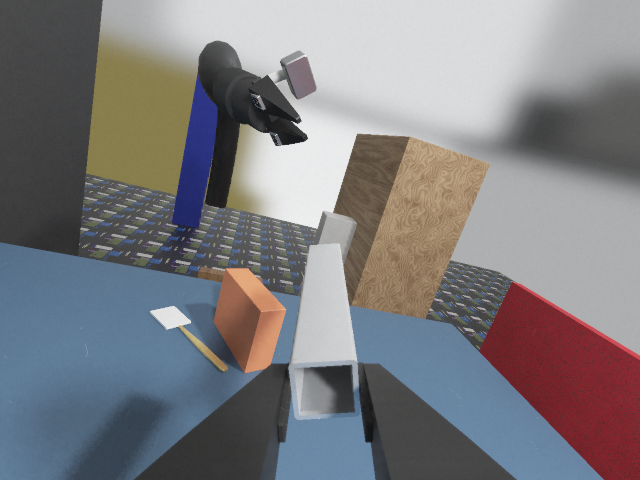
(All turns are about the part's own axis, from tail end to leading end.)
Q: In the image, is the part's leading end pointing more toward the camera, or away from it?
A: away
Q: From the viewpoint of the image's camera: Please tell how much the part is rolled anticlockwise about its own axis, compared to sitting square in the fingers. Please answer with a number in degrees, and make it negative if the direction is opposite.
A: 4
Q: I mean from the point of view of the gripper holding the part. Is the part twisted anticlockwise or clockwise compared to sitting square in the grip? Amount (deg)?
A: anticlockwise, 4 deg
